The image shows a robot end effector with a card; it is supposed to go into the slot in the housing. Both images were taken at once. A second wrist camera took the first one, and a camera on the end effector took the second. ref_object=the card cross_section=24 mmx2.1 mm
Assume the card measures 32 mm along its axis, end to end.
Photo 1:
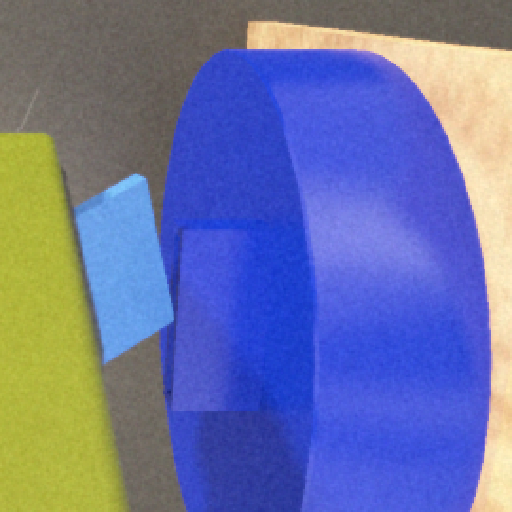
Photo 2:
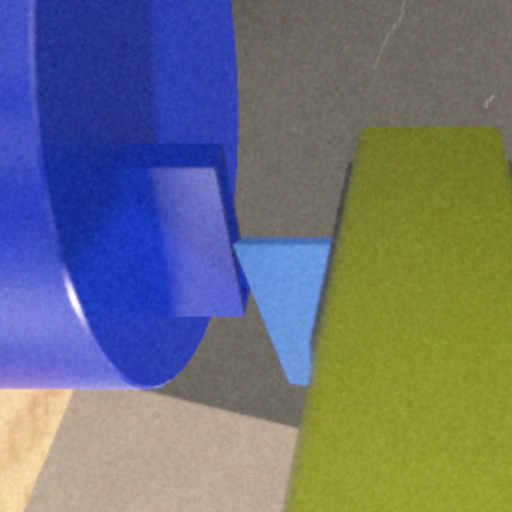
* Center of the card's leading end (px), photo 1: (157, 249)
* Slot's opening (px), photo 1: (172, 316)
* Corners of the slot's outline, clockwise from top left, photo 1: (175, 231), (179, 237), (169, 398), (165, 389)
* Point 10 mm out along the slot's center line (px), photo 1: (103, 316)
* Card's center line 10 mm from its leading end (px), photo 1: (98, 283)
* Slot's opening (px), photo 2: (234, 234)
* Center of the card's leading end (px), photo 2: (265, 312)
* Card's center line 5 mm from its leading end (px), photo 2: (291, 314)
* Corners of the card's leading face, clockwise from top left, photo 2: (232, 245), (241, 237), (296, 374), (288, 383)
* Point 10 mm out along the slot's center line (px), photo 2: (304, 234)
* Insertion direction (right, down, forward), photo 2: [-1.00, 0.00, 0.00]
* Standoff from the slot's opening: 4 mm
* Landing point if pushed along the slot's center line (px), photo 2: (240, 312)
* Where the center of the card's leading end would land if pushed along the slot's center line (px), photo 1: (184, 249)

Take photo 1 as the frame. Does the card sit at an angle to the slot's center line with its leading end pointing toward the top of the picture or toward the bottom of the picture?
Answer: Up

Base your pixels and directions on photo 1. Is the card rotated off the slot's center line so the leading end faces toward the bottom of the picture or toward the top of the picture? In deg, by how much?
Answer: Up, 28.0°

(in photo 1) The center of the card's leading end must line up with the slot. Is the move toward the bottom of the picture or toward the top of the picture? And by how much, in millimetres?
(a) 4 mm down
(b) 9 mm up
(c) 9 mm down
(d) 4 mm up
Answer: c

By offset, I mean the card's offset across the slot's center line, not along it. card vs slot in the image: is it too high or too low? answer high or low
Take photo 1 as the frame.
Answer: high

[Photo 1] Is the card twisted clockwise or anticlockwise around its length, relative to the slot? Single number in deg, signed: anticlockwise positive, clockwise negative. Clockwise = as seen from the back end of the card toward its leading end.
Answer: -12.1

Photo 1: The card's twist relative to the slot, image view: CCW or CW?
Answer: CW

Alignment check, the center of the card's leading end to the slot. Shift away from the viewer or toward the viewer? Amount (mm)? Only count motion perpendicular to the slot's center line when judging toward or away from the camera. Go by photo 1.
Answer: Away, 8 mm

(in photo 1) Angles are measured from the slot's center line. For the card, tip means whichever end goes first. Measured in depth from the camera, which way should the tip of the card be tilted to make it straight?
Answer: Toward the camera

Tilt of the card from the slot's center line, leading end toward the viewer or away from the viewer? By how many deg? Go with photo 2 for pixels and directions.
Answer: Away, 32.2°
